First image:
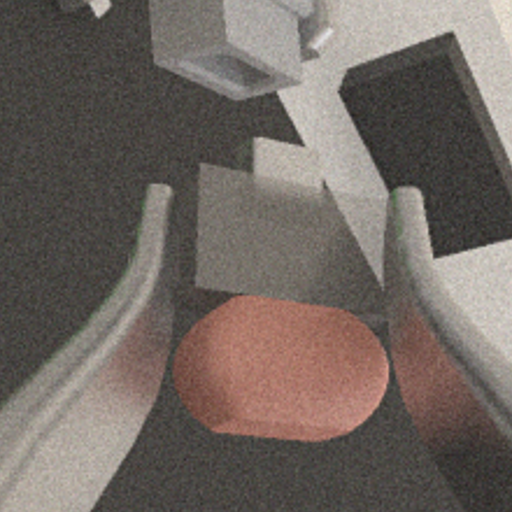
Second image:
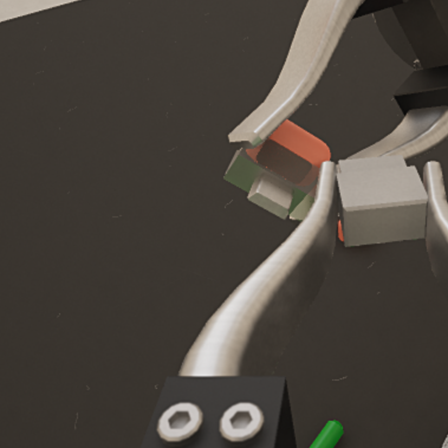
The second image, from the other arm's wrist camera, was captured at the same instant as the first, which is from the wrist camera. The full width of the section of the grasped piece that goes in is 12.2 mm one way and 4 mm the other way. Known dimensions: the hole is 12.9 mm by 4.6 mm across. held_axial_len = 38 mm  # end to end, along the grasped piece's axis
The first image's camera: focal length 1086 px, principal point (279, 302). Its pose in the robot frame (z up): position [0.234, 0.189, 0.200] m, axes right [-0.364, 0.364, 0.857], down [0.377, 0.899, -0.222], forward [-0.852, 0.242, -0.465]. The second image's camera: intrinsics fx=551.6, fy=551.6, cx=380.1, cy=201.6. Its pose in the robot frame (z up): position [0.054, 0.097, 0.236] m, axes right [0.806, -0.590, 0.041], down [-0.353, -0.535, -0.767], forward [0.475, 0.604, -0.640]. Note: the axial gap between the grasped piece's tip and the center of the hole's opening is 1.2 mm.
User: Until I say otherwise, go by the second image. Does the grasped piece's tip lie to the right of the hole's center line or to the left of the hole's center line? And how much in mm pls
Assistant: 28.5 mm left

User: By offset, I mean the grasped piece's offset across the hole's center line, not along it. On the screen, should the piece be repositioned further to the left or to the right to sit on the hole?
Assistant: It should be repositioned further to the right.

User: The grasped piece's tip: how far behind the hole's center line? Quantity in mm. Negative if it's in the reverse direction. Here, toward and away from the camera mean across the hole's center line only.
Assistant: +6.7

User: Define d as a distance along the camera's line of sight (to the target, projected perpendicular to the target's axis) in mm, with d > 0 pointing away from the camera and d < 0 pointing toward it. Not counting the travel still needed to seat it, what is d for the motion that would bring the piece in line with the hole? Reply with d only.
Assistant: -6.7

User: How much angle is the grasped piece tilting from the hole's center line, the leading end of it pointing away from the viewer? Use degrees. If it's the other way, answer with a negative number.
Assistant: -1.2

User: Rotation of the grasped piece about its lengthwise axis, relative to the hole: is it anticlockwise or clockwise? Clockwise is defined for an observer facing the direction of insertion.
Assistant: anticlockwise

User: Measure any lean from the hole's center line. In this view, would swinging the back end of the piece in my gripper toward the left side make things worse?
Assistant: No
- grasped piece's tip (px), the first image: (283, 149)
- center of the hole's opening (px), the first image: (232, 73)
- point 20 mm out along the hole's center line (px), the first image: (248, 255)
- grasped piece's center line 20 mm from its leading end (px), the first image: (281, 290)
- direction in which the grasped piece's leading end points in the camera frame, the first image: [0.01, -0.96, 0.29]
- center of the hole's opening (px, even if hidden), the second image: (370, 171)
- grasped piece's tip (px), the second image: (269, 205)
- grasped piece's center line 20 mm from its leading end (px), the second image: (282, 167)
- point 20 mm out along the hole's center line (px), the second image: (360, 136)
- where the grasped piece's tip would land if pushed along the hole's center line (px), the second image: (269, 207)
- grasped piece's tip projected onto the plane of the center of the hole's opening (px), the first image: (282, 140)
